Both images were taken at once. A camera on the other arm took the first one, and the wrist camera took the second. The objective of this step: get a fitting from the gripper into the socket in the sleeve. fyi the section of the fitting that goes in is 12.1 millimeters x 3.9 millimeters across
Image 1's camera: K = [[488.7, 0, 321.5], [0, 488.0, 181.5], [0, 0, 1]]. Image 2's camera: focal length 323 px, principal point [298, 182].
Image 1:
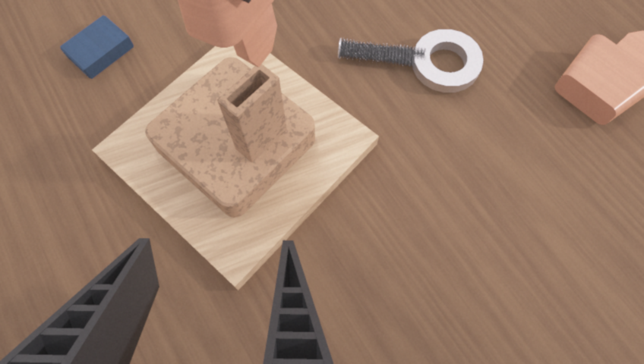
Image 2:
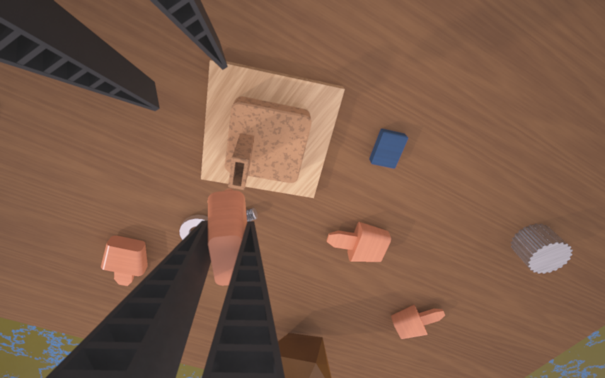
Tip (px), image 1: [262, 57]
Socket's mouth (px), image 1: [248, 88]
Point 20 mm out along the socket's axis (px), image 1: [235, 39]
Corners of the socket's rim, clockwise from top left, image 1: [225, 98], [259, 69], [270, 77], [237, 107]
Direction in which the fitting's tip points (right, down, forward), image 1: [0.10, 0.46, 0.88]
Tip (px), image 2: [230, 194]
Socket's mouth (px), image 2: [238, 174]
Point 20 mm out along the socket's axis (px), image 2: [231, 198]
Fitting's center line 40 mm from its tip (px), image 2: [228, 260]
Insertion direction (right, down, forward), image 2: [-0.03, -0.51, 0.86]
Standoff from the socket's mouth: 9.6 mm
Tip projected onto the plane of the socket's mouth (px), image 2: [233, 183]
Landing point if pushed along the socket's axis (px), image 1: [266, 79]

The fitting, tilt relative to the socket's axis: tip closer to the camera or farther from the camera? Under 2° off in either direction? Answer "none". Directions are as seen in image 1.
Closer

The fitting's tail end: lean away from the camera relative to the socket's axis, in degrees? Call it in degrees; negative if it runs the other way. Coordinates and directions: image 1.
6

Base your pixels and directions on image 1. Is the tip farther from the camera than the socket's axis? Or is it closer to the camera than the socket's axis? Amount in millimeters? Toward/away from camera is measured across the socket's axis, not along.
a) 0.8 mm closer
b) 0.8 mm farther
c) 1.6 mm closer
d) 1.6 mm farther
d

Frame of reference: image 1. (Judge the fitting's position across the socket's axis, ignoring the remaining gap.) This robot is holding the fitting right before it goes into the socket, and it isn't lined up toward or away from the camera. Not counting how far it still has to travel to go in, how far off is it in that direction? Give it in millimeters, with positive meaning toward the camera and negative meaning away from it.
-1.6 mm

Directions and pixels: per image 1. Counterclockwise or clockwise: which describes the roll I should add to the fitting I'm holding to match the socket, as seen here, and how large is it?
Clockwise, 12°.

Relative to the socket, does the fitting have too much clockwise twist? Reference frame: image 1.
No.

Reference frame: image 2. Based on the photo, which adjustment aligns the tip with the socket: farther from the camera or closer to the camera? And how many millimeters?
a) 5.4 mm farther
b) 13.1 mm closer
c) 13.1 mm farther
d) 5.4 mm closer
d
